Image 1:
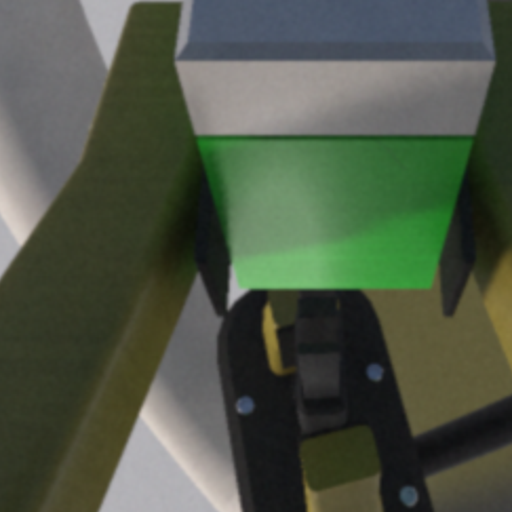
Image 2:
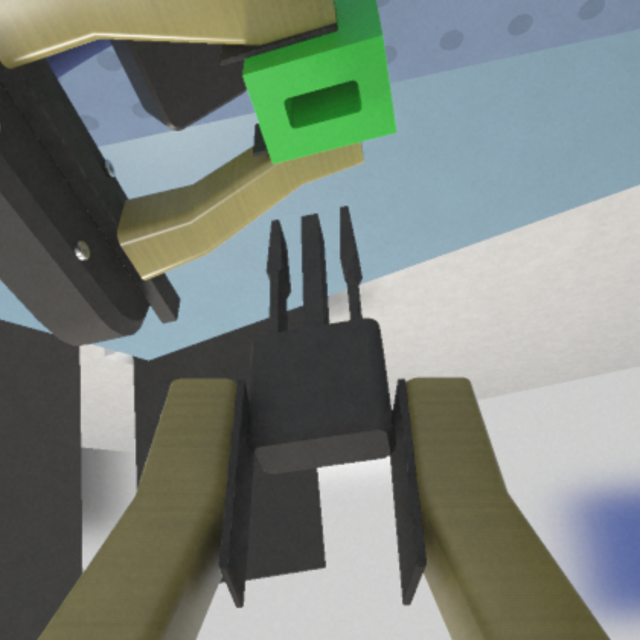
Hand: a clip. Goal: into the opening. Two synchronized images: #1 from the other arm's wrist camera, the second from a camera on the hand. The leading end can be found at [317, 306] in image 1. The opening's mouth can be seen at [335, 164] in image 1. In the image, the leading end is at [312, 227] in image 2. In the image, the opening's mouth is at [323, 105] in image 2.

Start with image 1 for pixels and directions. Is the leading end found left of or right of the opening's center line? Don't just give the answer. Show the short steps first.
Leading end at [317, 306], opening at [335, 164]
Gap along the axis ≈ 39.0 mm
Pushed straight in, it lands at [310, 191]
Its miss has a component of 24.9 px left
Scale that way ≈ 8.63 px/mm
Offset = 24.9 / 8.63 = 2.9 mm
=> Left

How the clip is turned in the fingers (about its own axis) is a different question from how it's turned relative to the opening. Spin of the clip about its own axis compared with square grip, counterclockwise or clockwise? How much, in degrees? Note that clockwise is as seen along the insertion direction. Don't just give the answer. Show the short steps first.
Across its leading end, its midline runs from [296, 307] to [337, 305]
Square in the fingers, that would run from [297, 311] to [336, 301]
So it's rolled about 11° counterclockwise
=> 11° counterclockwise

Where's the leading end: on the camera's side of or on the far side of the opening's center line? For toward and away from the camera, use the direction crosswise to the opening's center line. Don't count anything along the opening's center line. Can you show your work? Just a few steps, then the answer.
Image 1: leading end at [317, 306], opening at [335, 164]
Image 2: leading end at [312, 227], opening at [323, 105]
Let g be the gap along the axis, d the offset away from image 1's camera, and s the offset to the right in image 1
s ≈ -2.9 mm
In image 1 it looks 22.0 mm out along the axis: 0.48 g - 0.87 d - 0.03 s = 22.0
In image 2 it looks -3.0 mm across the axis (right is positive): 0.99 d - 0.17 s = -3.0
Solving: g = 39.3 mm, d = -3.5 mm
=> Camera's side

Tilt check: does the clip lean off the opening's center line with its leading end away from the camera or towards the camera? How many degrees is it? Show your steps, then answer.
Leading end at [317, 306]
50 mm back along its center line: [321, 382]
If it were straight, that would be at [321, 386]
The difference has a component of 4.3 px away from the camera
At about 4.95 px/mm, that's 4.3 / 4.95 = 0.9 mm
Its tail end leans asin(0.9 / 50) = 1° that way, so its leading end points towards the camera
=> 1° towards

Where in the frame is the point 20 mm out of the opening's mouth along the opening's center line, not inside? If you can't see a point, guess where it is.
[335, 234]

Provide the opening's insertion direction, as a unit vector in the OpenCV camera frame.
[0.00, -0.56, -0.83]

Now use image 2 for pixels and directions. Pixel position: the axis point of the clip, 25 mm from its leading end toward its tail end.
[317, 321]

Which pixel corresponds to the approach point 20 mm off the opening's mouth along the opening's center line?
[325, 154]

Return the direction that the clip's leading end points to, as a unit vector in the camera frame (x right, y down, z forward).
[-0.04, -0.82, 0.56]

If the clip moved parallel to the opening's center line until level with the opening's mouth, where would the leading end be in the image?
[310, 121]
